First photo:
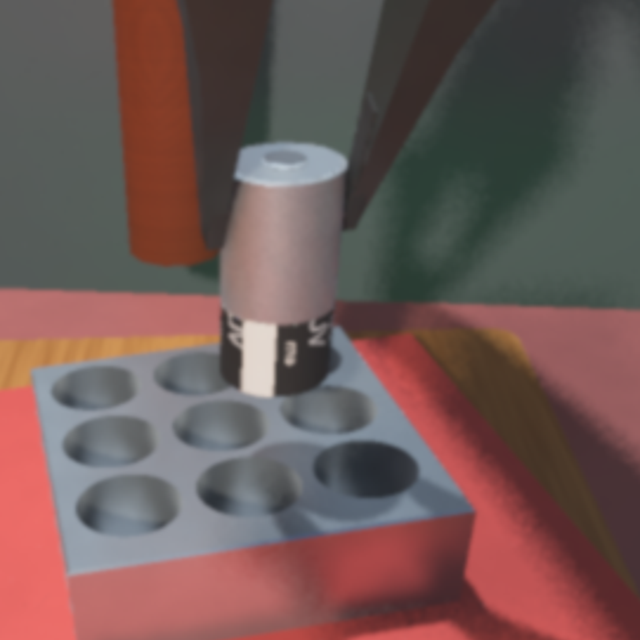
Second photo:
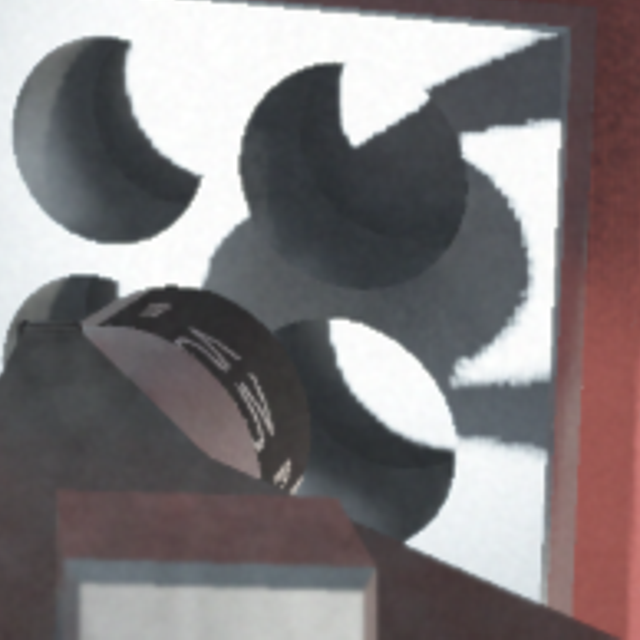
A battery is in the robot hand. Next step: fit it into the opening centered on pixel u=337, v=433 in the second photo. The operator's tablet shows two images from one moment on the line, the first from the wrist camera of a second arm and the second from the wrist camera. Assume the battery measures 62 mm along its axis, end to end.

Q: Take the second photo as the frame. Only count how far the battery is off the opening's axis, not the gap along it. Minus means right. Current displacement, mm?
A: 11.8 mm

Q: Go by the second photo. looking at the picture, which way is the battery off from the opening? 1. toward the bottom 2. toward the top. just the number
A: 2
